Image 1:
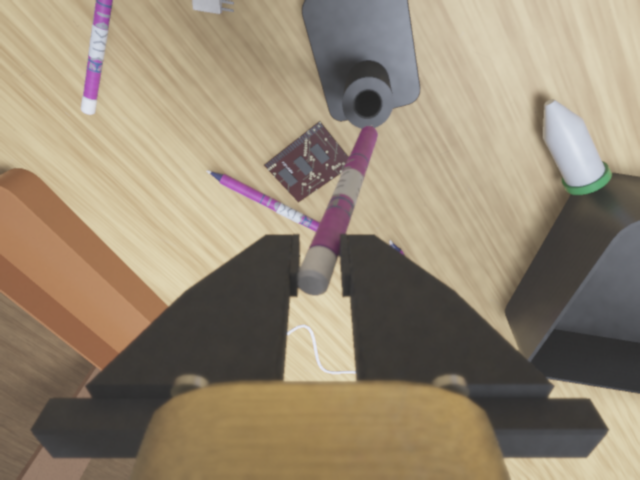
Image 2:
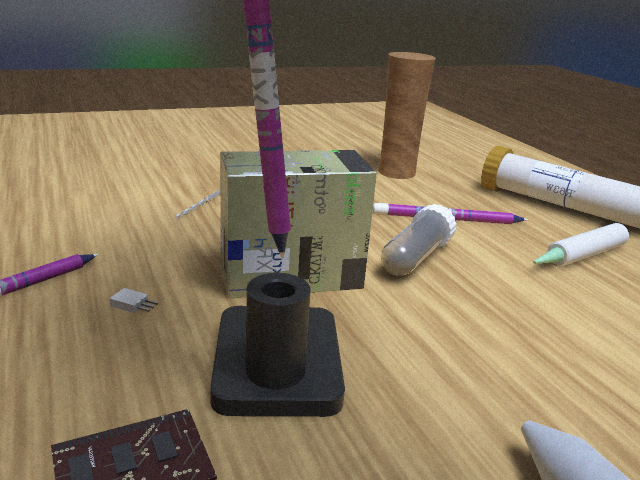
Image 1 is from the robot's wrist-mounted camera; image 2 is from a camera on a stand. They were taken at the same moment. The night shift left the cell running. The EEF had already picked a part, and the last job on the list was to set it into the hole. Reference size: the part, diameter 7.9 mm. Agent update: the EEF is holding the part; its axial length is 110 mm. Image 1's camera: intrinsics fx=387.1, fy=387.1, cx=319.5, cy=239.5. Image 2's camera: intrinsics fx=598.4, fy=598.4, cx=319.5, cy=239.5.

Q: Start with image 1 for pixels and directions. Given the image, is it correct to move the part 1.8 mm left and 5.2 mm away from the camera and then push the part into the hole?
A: Not yet. That move goes the wrong way. Swing the part's back end 8 degrees right, pivoting on its leading end. Shift the part 1.8 mm left and 5.2 mm toward the camera. Then push it straight in.
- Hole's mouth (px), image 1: (367, 104)
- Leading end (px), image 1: (372, 126)
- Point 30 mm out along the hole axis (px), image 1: (367, 125)
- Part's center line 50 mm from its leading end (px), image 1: (353, 173)
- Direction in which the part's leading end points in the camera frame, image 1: [0.23, -0.56, 0.79]
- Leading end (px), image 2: (282, 258)
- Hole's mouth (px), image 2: (278, 288)
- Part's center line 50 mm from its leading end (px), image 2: (268, 121)
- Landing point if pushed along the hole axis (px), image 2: (280, 295)
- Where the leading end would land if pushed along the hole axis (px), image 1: (371, 115)
